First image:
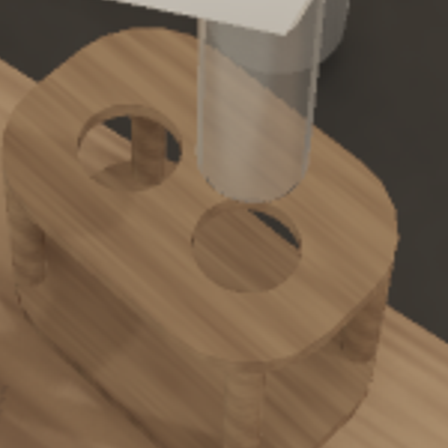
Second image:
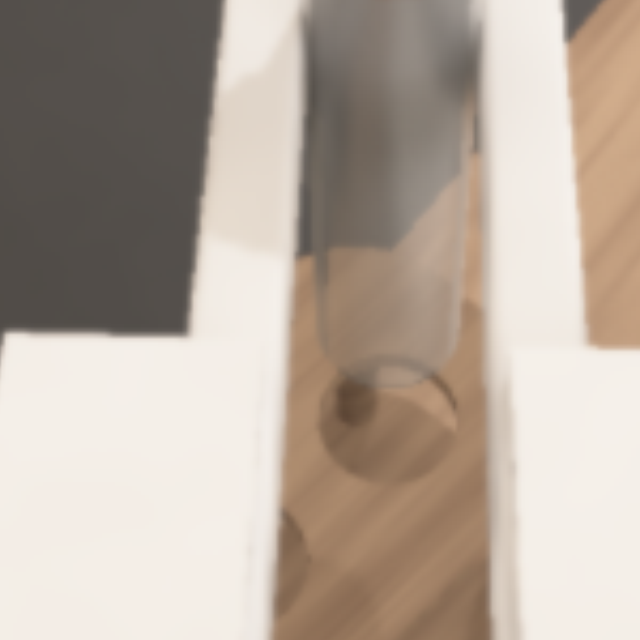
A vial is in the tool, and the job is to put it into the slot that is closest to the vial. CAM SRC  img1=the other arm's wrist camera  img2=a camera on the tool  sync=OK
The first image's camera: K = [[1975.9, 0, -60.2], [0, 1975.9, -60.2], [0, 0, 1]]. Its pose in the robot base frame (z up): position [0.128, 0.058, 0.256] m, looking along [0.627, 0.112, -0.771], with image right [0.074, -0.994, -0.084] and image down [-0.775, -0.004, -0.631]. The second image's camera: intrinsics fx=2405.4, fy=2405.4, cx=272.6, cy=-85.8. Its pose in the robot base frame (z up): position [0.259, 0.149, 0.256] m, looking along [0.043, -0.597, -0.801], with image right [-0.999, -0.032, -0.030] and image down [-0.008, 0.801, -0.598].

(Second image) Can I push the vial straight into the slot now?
Yes. It's lined up and straight, so push it straight in.
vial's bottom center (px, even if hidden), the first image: [252, 159]
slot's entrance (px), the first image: [246, 244]
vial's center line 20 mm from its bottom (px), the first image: [257, 61]
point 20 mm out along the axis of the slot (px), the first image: [252, 158]
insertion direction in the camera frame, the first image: [0.08, 0.63, 0.77]
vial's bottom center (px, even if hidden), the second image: [387, 327]
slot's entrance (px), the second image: [388, 418]
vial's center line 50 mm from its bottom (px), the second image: [392, 24]
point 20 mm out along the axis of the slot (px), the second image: [389, 324]
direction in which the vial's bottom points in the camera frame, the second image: [0.03, 0.59, 0.80]
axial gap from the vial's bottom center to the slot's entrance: 19.4 mm
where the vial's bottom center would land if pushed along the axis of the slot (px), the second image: [385, 418]
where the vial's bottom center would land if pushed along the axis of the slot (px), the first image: [246, 243]
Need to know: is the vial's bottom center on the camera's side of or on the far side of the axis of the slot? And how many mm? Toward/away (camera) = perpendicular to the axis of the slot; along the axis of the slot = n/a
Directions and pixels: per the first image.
far side, 0.2 mm
